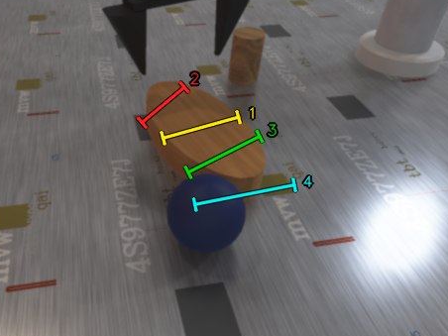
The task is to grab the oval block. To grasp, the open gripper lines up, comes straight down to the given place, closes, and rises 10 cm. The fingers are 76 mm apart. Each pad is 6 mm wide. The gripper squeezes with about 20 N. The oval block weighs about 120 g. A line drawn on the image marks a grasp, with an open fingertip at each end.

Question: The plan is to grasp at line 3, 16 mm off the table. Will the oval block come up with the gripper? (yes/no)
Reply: yes
